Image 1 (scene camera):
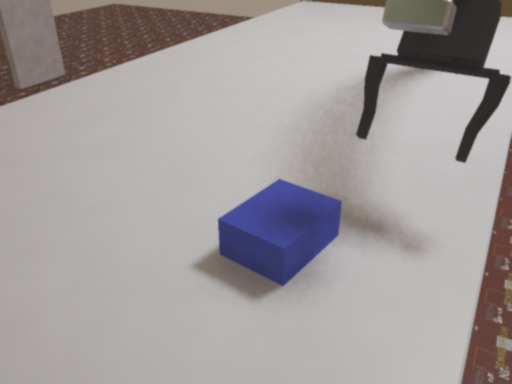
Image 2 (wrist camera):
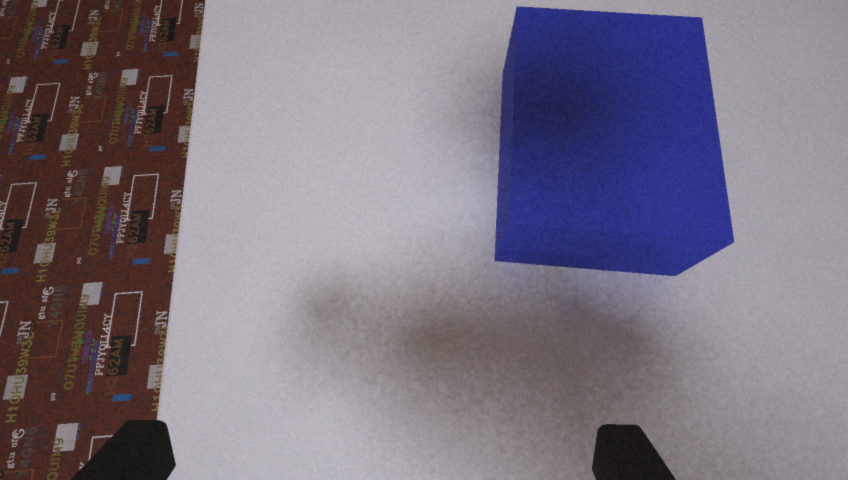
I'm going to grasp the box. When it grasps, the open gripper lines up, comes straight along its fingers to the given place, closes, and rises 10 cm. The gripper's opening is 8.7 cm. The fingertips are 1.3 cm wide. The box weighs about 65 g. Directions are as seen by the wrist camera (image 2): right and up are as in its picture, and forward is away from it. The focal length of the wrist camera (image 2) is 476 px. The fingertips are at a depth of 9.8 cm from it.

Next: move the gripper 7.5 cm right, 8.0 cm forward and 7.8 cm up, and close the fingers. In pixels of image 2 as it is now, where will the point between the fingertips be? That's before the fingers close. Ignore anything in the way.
(602, 145)

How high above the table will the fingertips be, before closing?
2.8 cm

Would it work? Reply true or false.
true

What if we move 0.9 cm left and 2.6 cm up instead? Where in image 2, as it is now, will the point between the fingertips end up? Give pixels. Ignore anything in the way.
(336, 321)

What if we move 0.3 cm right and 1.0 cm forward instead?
(398, 429)

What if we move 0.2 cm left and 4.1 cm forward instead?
(386, 386)

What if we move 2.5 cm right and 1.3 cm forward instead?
(494, 423)

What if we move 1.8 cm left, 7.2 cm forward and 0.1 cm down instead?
(348, 361)
